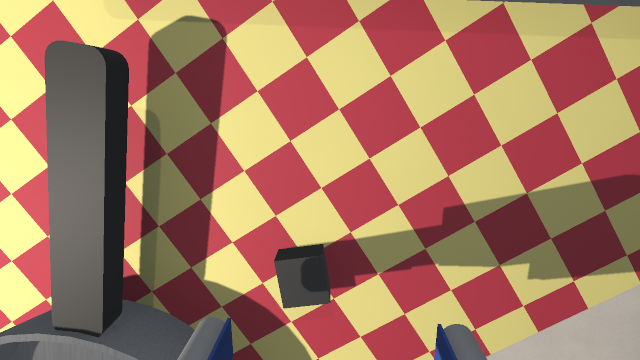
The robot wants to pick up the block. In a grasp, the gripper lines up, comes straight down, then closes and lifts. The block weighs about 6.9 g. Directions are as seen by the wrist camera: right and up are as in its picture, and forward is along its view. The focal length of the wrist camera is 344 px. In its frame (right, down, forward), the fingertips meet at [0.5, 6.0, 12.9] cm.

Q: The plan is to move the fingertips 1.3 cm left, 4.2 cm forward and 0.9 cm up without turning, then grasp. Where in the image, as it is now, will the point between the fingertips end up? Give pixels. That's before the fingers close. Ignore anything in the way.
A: [303, 282]

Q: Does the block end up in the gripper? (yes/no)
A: yes

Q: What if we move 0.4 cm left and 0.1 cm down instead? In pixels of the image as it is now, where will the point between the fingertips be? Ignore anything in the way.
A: [321, 341]

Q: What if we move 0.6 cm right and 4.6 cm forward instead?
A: [340, 297]

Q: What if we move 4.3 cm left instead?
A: [216, 339]

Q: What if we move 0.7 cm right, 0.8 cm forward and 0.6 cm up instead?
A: [348, 315]
